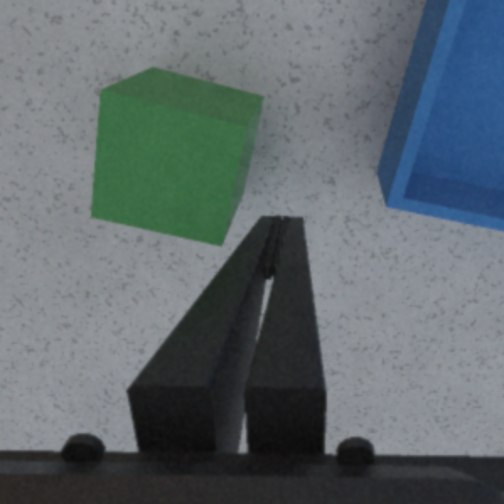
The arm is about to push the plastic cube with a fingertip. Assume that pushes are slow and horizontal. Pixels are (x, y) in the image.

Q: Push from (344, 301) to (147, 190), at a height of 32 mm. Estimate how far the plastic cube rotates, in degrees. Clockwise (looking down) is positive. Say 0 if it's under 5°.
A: 46
